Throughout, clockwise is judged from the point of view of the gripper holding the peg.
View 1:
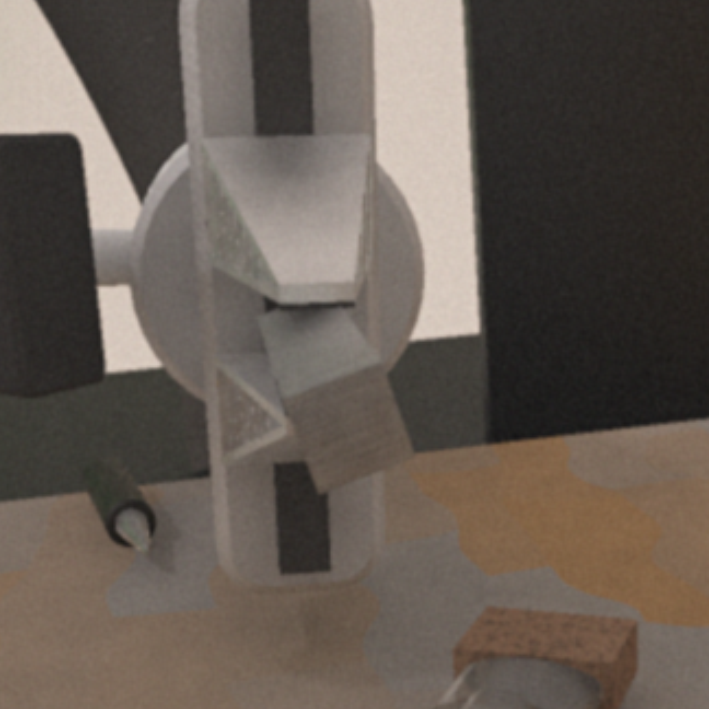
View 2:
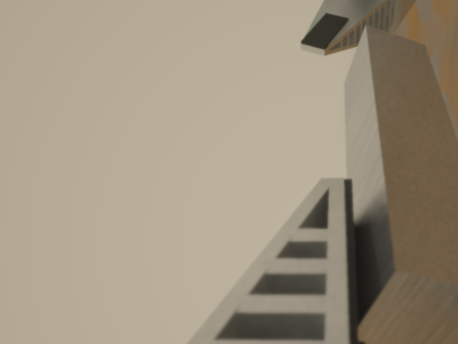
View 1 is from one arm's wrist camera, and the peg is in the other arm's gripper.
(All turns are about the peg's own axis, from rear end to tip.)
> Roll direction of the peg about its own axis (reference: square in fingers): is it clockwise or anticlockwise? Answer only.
clockwise
